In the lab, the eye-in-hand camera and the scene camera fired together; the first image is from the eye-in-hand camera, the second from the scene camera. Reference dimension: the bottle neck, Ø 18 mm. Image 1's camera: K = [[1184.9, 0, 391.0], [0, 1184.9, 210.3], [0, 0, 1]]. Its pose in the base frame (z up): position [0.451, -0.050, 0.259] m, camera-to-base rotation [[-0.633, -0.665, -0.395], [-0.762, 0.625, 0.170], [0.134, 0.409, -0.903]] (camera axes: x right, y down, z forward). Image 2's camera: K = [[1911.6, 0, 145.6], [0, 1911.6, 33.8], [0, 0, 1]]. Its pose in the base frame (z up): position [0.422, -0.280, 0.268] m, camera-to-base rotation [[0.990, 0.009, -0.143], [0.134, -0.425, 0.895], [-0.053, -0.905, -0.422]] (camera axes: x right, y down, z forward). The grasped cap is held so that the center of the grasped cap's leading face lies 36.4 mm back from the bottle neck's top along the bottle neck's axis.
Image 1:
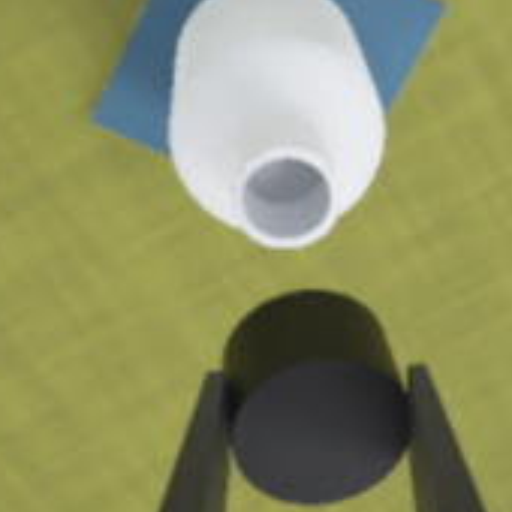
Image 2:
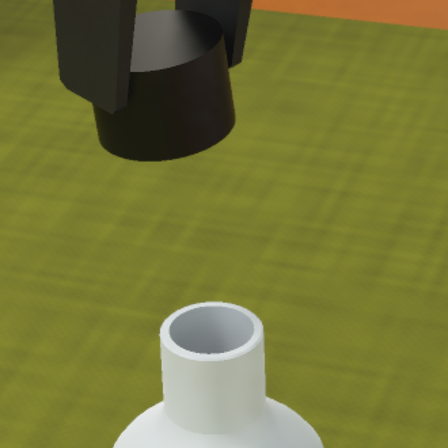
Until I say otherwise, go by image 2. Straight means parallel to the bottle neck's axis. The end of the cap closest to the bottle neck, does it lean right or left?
It leans right.
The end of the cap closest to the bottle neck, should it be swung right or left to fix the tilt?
It should be swung left.
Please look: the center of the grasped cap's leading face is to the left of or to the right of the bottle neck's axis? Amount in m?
0.0058 m left
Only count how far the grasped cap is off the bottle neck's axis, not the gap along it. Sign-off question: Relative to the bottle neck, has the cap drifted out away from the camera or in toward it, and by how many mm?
Out away from the camera, 5.9 mm
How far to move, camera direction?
5.9 mm toward the camera.
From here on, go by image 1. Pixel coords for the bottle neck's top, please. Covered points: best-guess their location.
(286, 199)
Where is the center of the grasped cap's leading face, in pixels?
(305, 359)
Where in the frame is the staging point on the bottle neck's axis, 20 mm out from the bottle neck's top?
(294, 253)
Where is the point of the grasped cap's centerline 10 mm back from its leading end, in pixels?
(316, 403)
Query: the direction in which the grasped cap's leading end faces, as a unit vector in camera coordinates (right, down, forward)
[-0.20, -0.47, 0.86]
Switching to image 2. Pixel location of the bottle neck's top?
(211, 329)
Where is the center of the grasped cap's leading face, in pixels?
(167, 128)
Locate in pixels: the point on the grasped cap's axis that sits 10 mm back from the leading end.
(158, 75)
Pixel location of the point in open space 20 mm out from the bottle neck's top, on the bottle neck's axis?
(207, 229)
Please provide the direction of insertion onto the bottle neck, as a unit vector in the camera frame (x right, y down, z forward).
[0.05, 0.90, 0.42]
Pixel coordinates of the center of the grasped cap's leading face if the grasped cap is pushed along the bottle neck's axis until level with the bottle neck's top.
(177, 312)
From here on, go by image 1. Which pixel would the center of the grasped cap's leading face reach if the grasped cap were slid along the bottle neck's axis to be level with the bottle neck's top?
(290, 244)
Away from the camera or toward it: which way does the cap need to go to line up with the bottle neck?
toward
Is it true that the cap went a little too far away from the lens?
Yes
